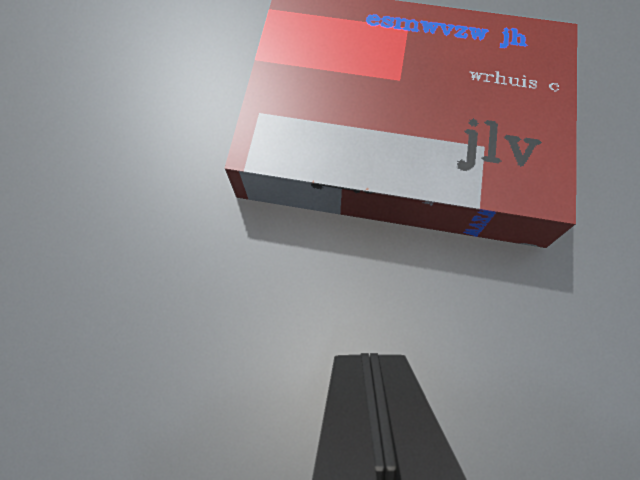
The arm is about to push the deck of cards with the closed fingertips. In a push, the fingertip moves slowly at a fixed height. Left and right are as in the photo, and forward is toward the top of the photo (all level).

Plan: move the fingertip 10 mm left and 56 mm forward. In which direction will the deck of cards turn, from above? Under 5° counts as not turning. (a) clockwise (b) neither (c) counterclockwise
a
